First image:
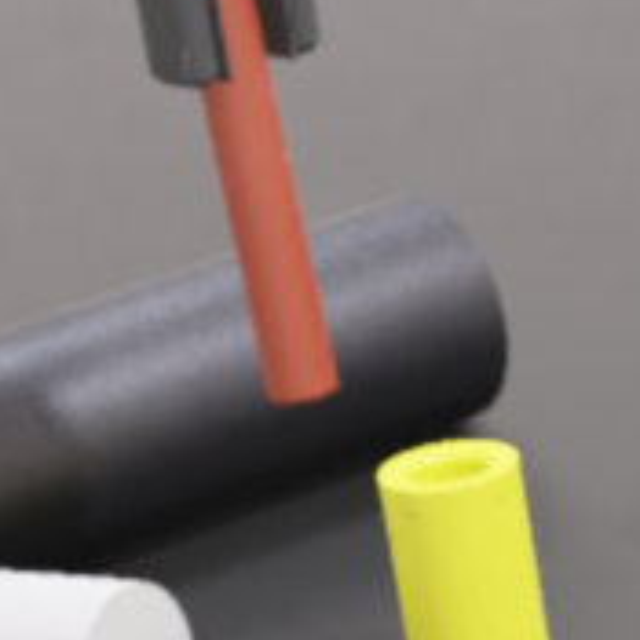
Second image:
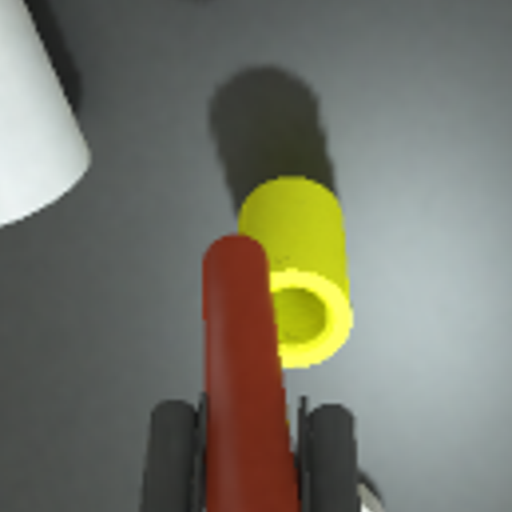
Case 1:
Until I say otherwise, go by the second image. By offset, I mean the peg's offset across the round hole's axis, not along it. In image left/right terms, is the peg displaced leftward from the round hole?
Yes
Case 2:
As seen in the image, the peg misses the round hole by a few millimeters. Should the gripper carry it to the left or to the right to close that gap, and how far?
To the right, 6.9 mm
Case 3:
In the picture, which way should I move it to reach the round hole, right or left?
right
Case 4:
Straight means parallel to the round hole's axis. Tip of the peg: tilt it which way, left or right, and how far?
3° to the right
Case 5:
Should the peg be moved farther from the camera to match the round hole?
Yes
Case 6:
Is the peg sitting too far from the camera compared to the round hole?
No
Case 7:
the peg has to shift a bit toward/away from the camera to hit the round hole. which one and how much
away, 13.6 mm
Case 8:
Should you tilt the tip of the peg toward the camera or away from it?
toward
